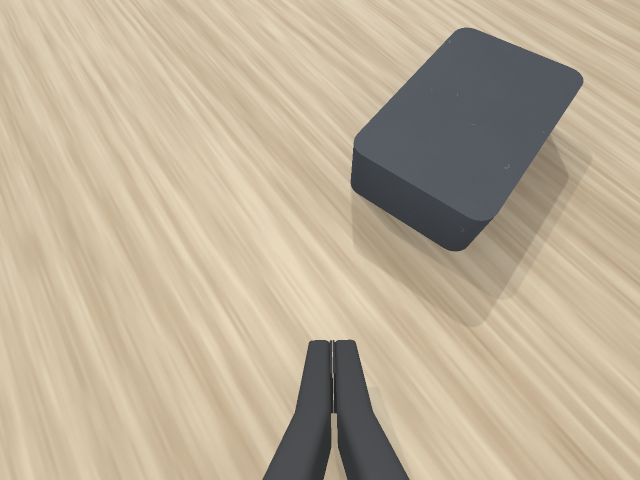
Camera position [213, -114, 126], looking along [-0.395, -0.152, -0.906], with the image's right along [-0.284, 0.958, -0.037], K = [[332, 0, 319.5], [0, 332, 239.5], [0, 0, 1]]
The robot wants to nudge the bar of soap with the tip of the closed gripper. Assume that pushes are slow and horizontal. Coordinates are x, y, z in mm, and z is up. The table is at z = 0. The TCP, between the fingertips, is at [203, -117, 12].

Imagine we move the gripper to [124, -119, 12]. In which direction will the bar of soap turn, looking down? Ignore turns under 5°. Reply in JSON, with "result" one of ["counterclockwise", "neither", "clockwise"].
{"result": "clockwise"}

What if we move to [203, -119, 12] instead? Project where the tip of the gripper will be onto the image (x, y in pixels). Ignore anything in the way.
[325, 356]
